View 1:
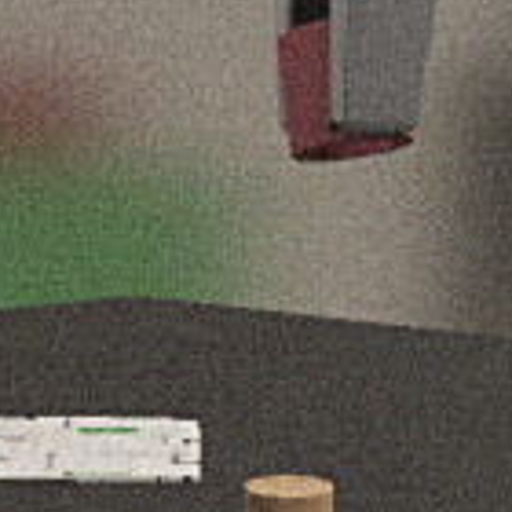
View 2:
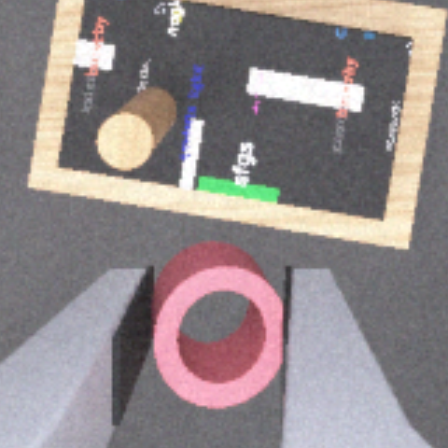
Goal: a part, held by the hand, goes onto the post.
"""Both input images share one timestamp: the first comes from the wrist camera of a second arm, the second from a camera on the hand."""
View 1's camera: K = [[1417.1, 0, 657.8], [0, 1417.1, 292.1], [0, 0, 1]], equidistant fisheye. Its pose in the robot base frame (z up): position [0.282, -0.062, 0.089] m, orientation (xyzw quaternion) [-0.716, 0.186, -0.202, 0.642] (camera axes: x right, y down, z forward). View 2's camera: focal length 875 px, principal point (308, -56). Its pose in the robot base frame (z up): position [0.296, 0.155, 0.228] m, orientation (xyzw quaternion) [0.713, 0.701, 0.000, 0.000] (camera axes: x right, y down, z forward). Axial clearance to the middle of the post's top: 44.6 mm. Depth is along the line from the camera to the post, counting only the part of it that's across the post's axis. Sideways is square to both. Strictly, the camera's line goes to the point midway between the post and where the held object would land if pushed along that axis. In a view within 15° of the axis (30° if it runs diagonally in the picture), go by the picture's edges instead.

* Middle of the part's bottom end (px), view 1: (353, 150)
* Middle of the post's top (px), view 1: (289, 486)
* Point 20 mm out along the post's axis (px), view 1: (290, 337)
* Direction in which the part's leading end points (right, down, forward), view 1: [0.16, 0.99, -0.01]
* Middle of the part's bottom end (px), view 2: (210, 301)
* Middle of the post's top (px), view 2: (125, 141)
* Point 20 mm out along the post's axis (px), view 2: (102, 165)
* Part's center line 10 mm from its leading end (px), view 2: (216, 319)
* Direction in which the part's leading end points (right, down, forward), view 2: [-0.20, 0.13, 0.97]
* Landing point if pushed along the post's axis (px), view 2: (233, 215)
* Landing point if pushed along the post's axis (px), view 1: (345, 445)

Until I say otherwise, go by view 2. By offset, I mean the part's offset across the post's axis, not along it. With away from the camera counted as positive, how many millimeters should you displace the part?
-2.6 mm

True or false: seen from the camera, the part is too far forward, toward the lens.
False

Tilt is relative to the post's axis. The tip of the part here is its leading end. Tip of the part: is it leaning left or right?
Left.

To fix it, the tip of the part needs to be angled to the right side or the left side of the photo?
It needs to be angled to the right side.

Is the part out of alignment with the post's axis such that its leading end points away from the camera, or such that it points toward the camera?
Away

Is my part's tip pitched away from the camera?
Yes.

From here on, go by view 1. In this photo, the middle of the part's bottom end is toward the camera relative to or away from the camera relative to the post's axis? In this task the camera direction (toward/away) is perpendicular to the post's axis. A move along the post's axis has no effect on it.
Away

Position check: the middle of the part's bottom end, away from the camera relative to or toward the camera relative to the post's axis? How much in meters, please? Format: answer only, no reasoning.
0.0266 m away
